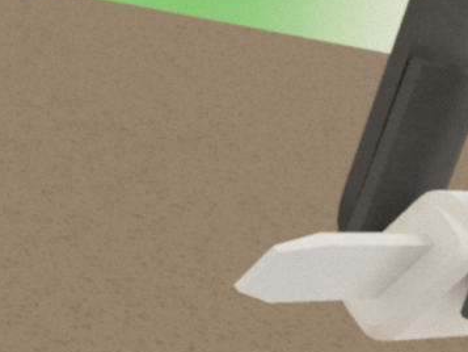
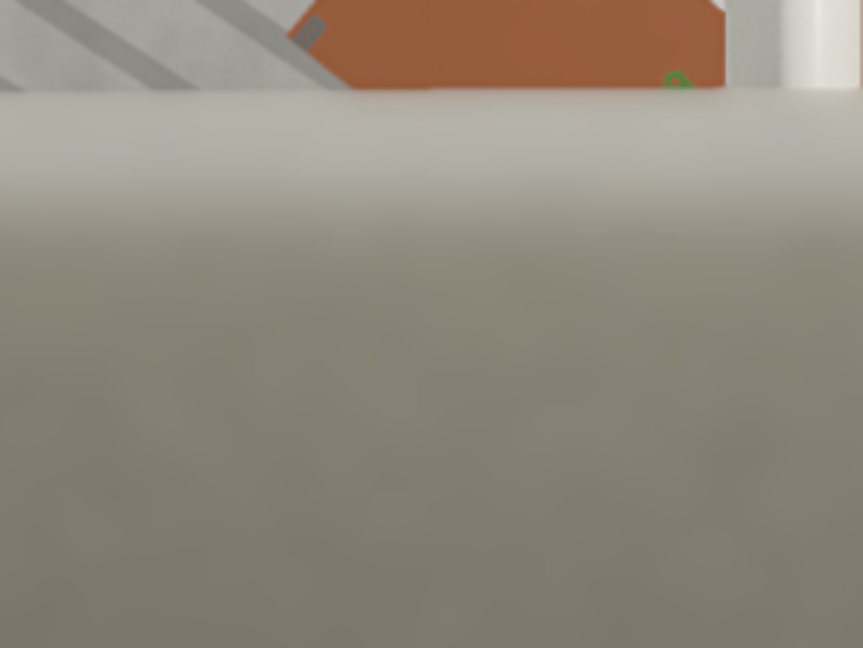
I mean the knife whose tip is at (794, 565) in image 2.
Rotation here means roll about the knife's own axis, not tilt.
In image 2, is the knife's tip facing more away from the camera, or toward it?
Away
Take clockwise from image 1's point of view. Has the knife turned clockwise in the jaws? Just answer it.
Yes
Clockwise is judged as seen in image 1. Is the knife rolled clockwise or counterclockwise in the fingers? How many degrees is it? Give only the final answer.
28 degrees clockwise
